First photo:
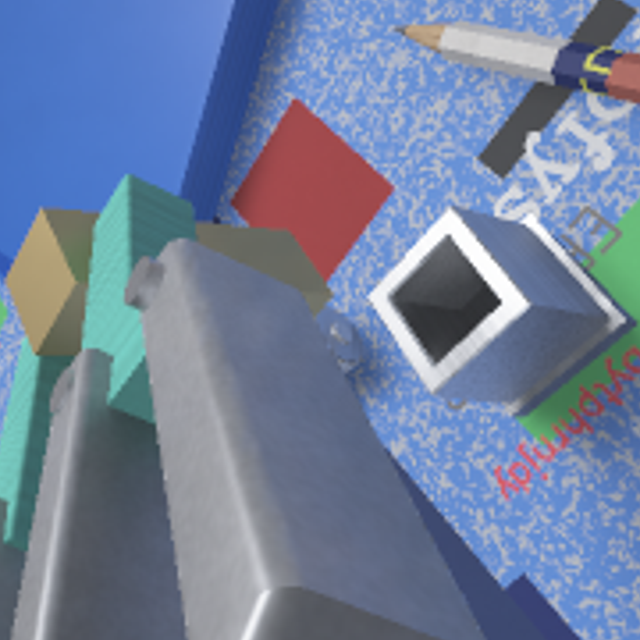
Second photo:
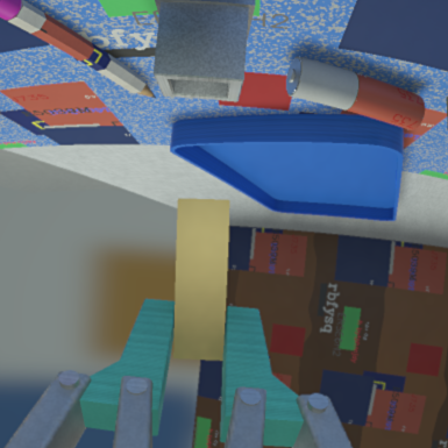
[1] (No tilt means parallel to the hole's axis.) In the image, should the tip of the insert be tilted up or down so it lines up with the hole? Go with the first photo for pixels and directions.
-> down

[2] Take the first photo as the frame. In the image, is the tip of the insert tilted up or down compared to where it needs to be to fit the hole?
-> up

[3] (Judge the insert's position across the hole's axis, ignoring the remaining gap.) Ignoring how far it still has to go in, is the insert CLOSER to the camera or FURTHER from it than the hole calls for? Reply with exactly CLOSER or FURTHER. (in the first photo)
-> FURTHER

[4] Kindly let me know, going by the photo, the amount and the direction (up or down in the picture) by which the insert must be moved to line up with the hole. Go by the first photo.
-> Up, 3 mm

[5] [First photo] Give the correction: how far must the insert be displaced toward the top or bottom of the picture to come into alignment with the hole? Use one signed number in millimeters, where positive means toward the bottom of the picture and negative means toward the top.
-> -3 mm

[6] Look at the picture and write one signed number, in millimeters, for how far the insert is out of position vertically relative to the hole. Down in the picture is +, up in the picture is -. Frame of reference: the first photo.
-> +3 mm
